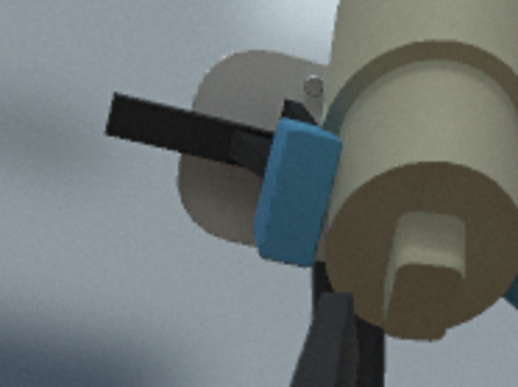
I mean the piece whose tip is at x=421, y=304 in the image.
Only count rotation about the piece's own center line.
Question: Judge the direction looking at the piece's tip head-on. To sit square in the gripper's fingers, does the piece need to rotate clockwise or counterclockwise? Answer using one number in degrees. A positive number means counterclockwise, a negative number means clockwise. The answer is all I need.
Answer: -10
